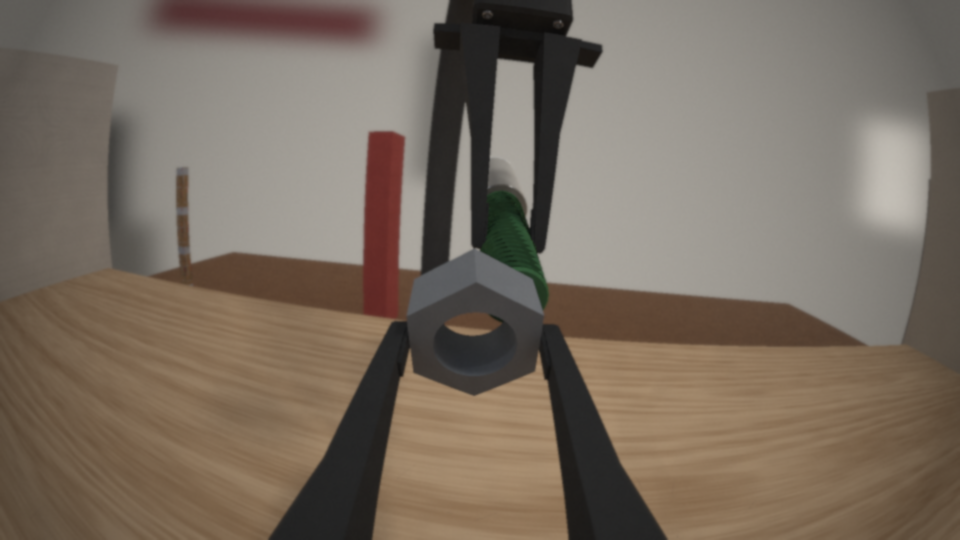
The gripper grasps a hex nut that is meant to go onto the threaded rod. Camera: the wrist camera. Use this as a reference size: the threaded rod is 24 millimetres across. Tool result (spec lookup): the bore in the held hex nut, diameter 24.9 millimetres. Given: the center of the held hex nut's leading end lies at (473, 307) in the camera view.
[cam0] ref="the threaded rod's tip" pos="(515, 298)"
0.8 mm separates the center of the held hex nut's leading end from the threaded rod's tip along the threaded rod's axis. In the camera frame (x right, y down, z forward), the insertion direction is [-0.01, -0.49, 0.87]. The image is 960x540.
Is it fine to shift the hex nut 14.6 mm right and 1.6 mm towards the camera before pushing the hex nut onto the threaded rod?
No. Tilt the hex nut's rear end 2 degrees left, pivoting on its leading end. Then make that move, and push it straight on.

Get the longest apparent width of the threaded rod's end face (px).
64 px

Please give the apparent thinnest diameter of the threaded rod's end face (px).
53 px

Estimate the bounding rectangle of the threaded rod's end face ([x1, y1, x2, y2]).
[483, 270, 547, 324]

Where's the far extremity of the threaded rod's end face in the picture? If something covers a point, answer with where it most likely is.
(516, 324)

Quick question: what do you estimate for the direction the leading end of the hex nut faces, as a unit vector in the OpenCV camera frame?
[-0.04, -0.49, 0.87]

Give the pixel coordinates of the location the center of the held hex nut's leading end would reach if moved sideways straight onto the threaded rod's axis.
(515, 300)

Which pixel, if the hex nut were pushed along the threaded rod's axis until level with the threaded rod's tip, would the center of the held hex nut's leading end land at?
(473, 305)

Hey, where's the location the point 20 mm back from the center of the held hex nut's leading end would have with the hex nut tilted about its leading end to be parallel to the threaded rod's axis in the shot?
(472, 345)
